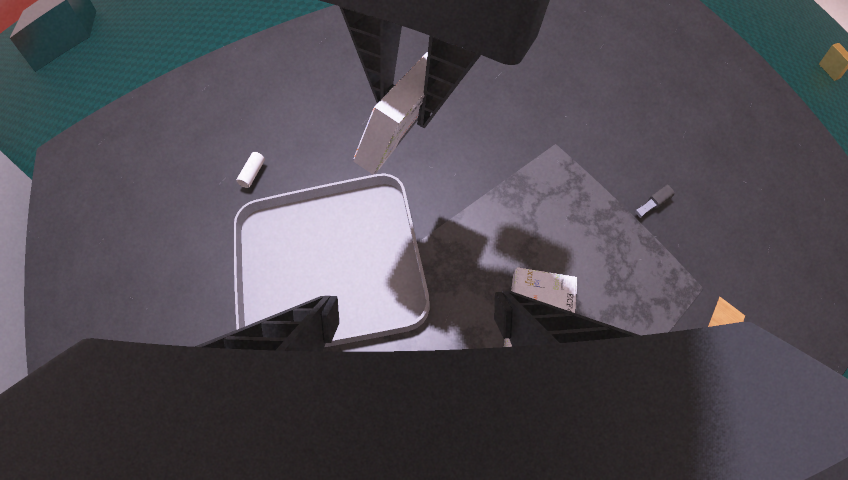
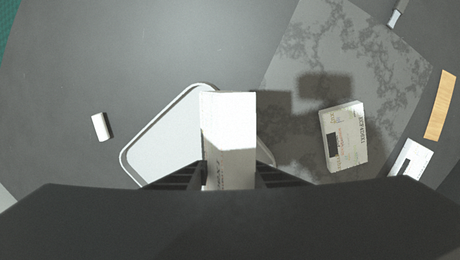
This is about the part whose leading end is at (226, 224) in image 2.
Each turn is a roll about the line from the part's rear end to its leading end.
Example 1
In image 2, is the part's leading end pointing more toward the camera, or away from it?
Away
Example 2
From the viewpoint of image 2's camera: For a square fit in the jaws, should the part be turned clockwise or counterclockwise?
Clockwise
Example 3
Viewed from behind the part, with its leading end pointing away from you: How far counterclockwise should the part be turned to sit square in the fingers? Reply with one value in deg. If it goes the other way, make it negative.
-15
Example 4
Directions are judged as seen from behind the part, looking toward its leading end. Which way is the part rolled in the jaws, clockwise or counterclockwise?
Counterclockwise
